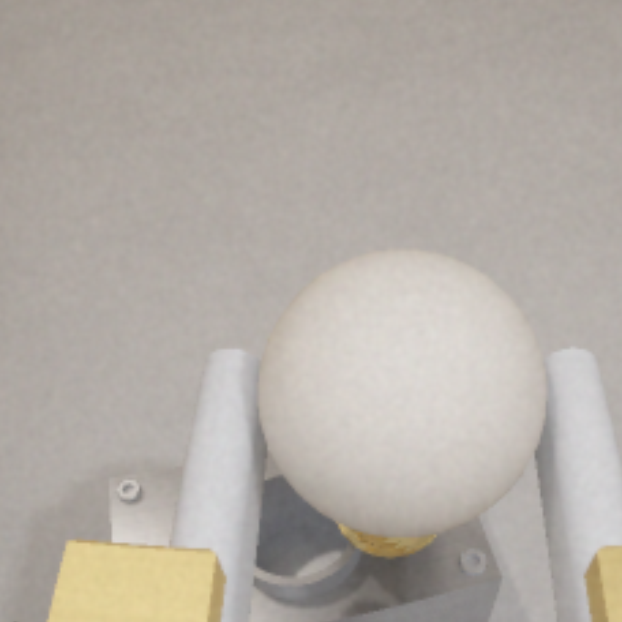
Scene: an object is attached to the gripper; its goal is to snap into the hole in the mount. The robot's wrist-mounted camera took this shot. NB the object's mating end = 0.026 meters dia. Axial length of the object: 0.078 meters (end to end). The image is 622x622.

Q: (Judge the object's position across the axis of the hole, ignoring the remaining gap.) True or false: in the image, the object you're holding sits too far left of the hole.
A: False

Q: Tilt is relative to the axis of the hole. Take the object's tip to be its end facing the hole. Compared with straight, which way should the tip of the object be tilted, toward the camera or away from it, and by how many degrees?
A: Toward the camera, 11°

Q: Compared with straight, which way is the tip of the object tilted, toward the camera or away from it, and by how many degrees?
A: Away from the camera, 11°
